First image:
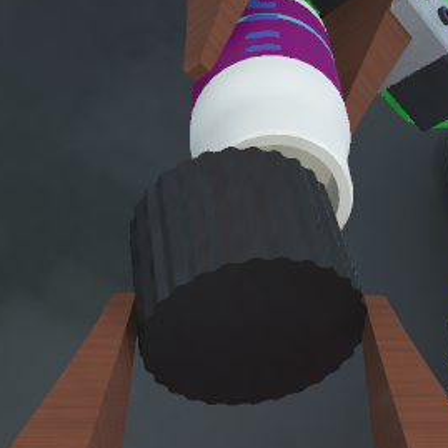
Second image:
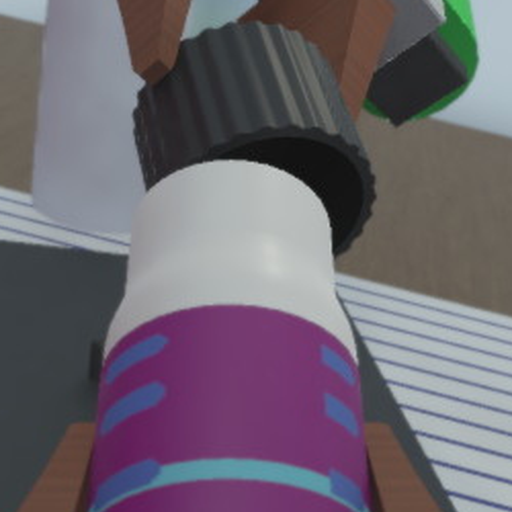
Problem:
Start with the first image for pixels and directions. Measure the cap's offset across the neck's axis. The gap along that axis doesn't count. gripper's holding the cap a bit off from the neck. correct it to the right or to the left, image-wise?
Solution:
to the right

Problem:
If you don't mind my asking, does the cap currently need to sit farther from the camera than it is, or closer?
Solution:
farther

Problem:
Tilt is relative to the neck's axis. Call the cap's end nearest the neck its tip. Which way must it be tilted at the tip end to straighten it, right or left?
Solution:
right

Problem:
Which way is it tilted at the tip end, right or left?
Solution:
left

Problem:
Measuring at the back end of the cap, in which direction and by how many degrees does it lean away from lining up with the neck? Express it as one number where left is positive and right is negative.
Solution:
-8°

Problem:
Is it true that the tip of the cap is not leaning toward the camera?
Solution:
No

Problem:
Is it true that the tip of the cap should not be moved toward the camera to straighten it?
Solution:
Yes

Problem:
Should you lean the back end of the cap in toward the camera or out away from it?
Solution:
toward
